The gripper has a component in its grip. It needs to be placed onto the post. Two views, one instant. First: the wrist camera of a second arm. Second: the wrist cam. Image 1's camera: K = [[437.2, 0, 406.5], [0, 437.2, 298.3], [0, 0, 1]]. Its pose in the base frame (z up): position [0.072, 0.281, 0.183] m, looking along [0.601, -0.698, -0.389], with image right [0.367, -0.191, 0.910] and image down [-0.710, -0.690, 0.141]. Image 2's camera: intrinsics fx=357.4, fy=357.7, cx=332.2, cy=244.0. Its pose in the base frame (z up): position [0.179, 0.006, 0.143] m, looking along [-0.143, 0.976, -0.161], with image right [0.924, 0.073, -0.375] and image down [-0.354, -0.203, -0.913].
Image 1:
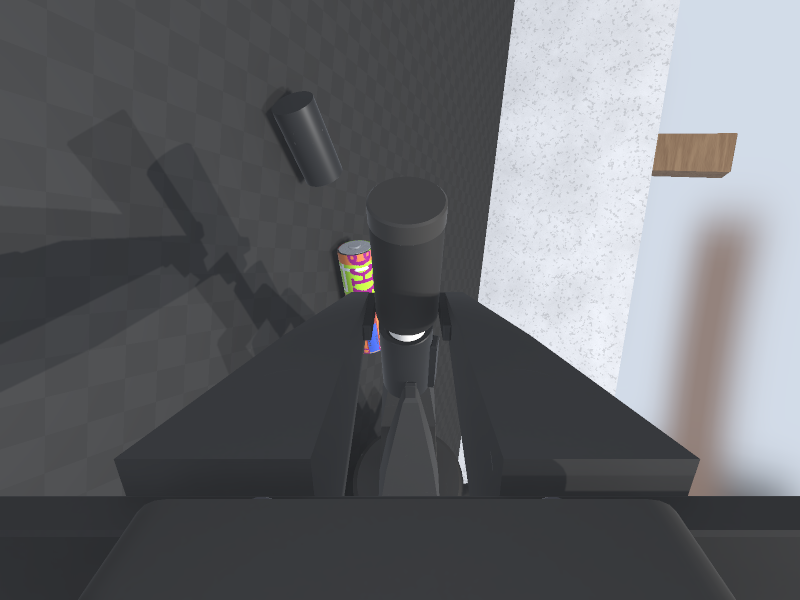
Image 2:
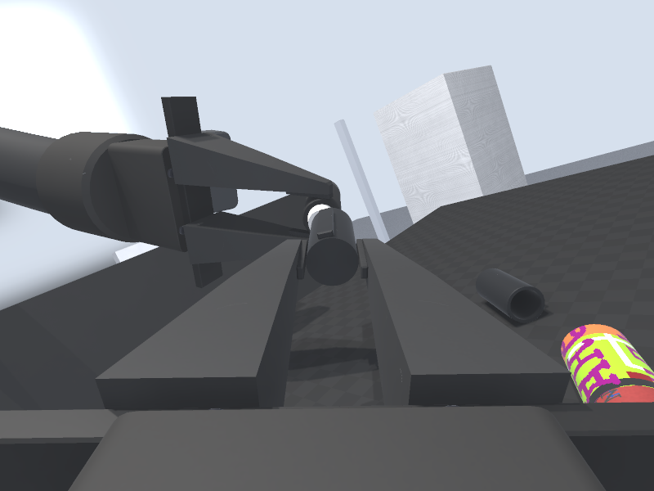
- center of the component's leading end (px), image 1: (405, 323)
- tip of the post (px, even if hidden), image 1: (406, 334)
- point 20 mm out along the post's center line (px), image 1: (406, 365)
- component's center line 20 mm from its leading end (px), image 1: (406, 354)
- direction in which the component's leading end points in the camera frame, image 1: [0.00, -0.65, -0.76]
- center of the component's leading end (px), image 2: (331, 227)
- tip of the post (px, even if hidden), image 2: (321, 226)
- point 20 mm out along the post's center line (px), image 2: (320, 243)
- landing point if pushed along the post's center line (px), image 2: (331, 227)
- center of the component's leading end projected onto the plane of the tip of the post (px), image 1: (405, 323)
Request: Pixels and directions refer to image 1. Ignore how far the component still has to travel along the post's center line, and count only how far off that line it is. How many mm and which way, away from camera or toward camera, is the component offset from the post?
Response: 5 mm away from the camera.
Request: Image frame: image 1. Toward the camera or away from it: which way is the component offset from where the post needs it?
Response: Away
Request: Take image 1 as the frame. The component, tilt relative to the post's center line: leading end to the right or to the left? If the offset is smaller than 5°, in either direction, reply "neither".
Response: neither
